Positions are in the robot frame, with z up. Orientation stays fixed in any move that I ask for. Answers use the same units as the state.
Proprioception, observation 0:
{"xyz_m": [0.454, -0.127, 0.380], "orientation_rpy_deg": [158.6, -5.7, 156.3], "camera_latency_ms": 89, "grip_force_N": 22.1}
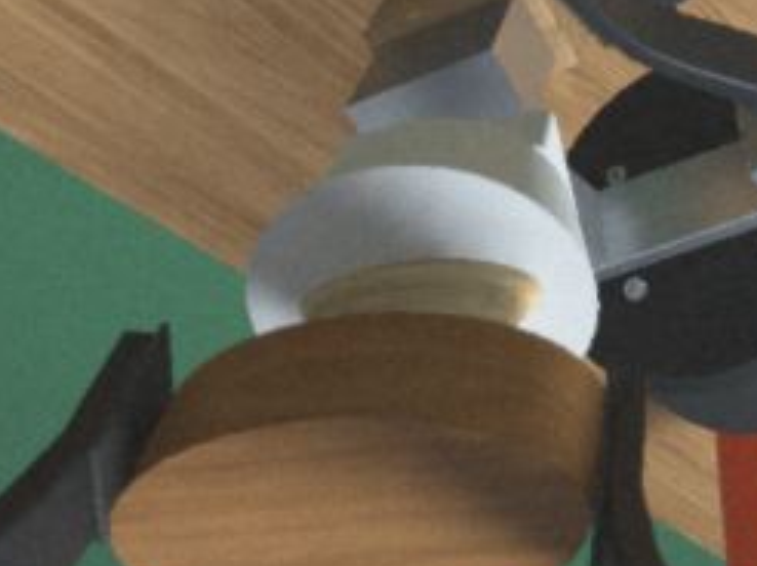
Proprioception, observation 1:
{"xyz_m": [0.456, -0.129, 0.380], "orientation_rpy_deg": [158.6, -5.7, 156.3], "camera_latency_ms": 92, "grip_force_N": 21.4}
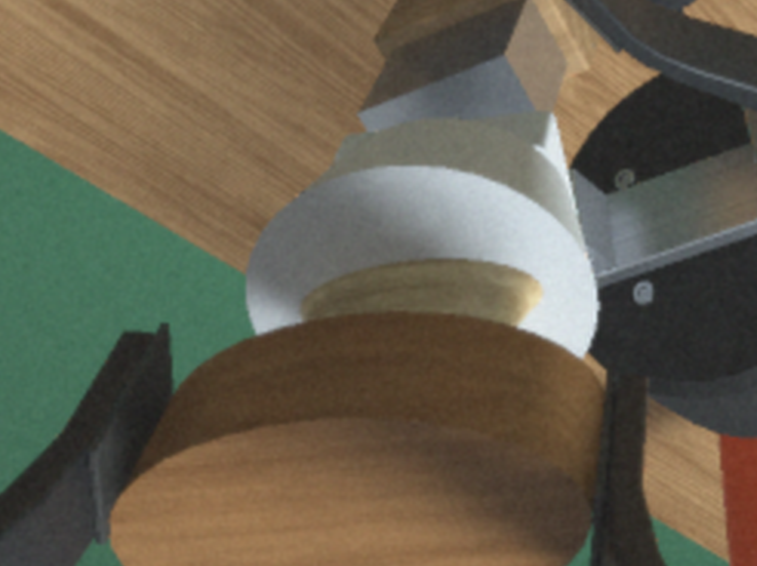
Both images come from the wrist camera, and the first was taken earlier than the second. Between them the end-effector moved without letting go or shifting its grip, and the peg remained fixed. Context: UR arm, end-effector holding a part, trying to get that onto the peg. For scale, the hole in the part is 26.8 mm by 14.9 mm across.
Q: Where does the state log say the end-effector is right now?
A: [0.456, -0.129, 0.380]
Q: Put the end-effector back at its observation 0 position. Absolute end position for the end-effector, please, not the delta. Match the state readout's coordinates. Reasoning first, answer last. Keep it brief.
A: Now at [0.456, -0.129, 0.380]
Move by [-0.002, 0.002, 0.000]
x: 0.456 - 0.002 = 0.454
y: -0.129 + 0.002 = -0.127
z: 0.380 + 0.000 = 0.380
Answer: [0.454, -0.127, 0.380]
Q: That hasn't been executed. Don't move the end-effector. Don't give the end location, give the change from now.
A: [0.000, 0.000, 0.000]
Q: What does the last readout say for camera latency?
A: 92 ms
